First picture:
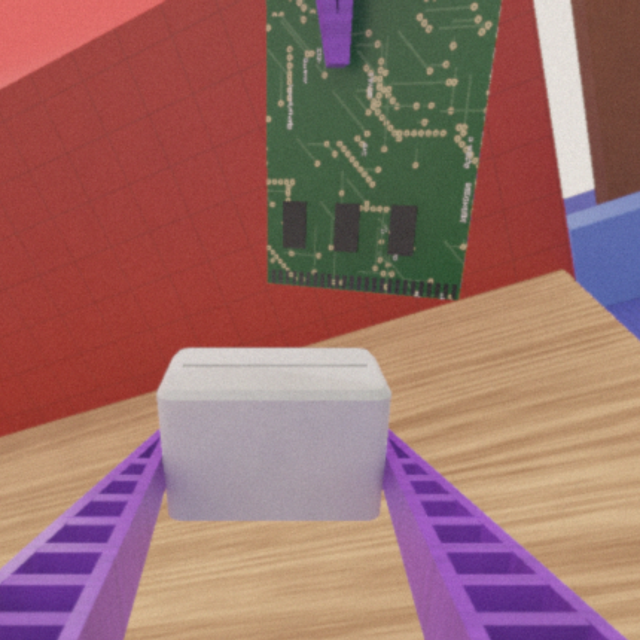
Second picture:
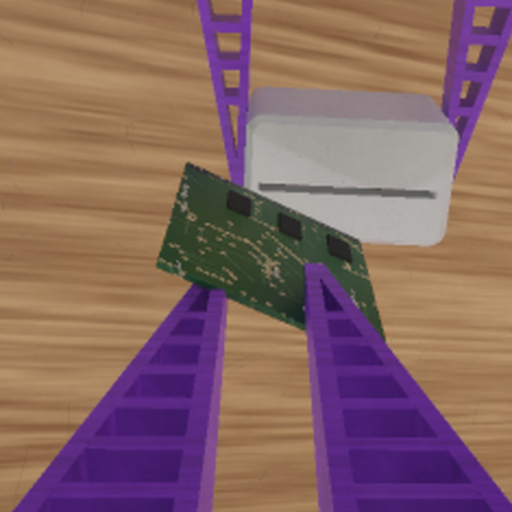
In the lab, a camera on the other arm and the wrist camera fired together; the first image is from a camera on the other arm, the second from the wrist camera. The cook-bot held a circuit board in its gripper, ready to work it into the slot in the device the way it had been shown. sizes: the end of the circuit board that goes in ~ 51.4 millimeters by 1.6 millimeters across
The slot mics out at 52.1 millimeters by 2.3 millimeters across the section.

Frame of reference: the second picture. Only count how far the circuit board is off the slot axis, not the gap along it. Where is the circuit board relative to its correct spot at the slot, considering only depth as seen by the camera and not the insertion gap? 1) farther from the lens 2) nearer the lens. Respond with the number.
2
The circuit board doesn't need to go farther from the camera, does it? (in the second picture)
Yes, it does.
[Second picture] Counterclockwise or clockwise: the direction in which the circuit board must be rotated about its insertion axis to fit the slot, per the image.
counterclockwise
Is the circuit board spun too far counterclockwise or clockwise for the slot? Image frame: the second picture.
Clockwise
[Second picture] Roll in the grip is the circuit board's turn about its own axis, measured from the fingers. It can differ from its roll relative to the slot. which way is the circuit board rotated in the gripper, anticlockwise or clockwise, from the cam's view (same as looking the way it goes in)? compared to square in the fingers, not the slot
clockwise
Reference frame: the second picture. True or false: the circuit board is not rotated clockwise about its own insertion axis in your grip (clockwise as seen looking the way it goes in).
False
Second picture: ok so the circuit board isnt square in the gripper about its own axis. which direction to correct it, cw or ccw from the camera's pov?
ccw
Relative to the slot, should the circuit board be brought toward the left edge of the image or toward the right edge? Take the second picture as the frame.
It should be brought toward the right edge.
